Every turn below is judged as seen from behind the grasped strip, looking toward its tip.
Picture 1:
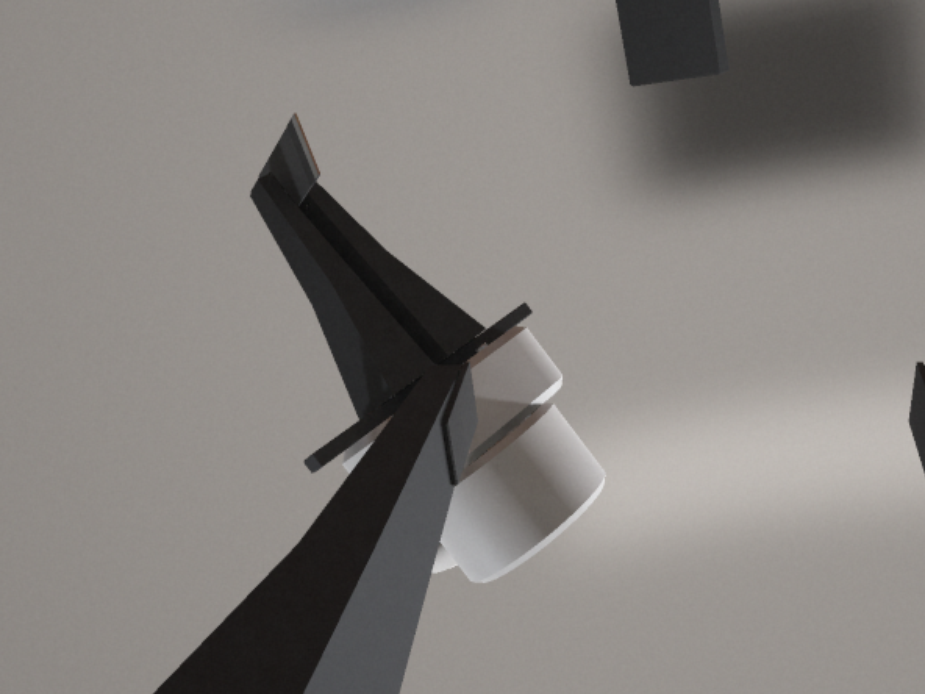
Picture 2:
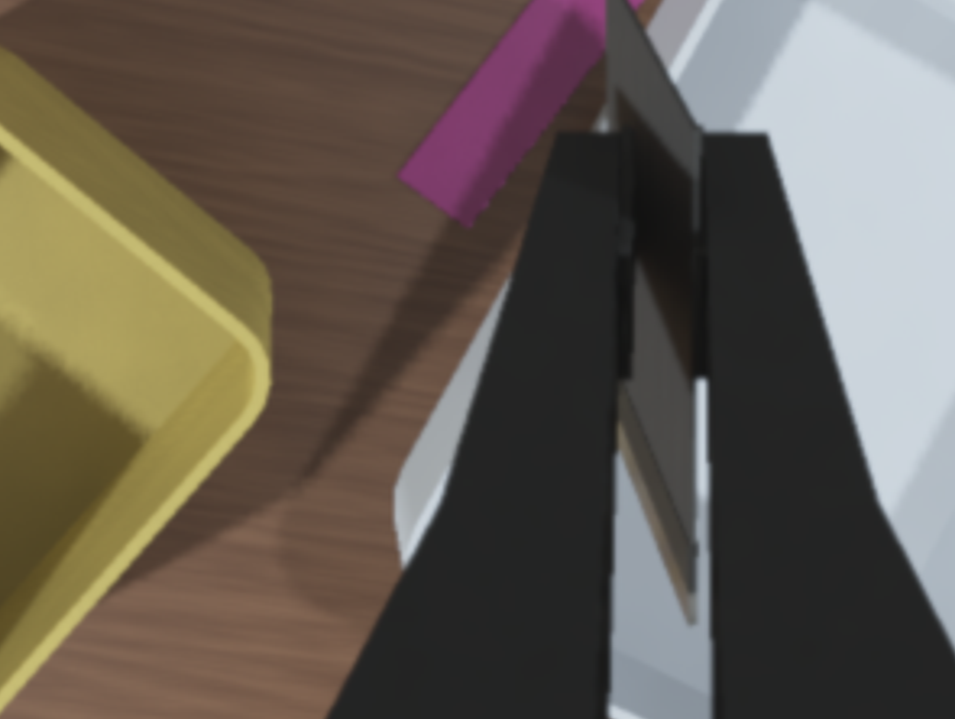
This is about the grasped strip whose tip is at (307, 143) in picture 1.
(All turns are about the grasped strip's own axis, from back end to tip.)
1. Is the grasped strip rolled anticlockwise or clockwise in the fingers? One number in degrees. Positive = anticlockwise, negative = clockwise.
17
